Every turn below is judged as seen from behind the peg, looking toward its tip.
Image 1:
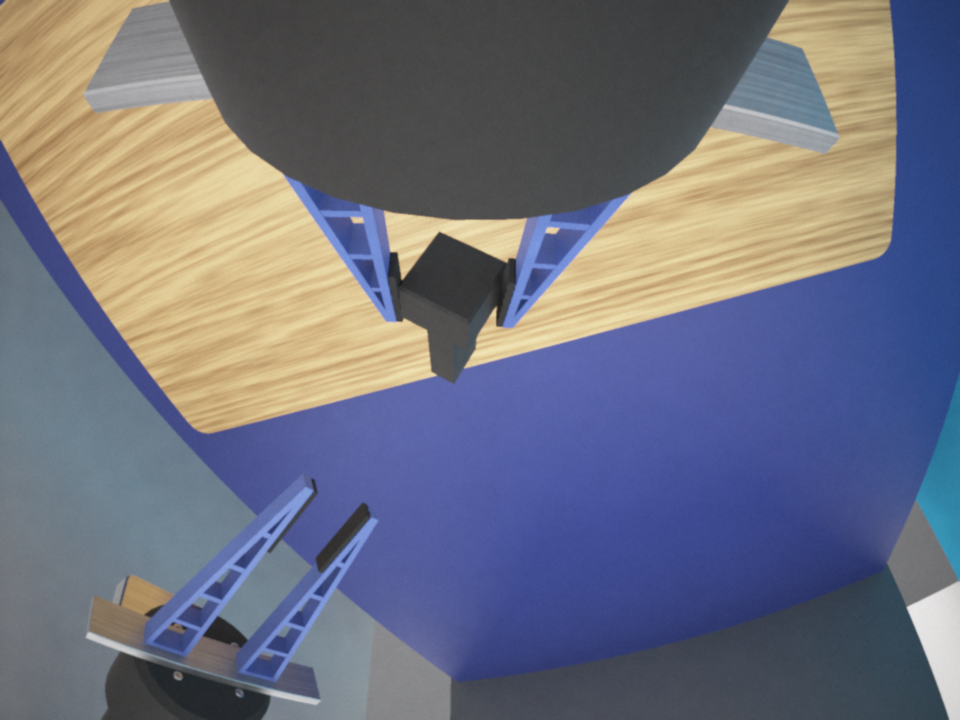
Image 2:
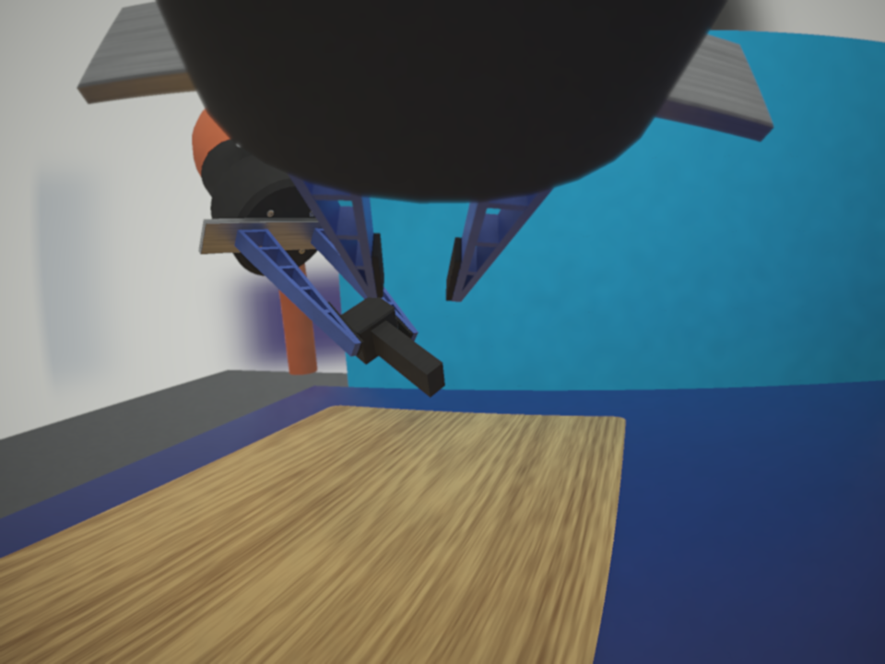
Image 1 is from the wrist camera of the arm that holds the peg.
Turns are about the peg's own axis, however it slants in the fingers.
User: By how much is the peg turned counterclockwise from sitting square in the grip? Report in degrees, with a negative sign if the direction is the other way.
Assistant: -28
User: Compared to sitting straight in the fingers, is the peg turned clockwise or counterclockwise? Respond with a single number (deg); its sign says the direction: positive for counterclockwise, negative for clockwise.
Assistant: -28
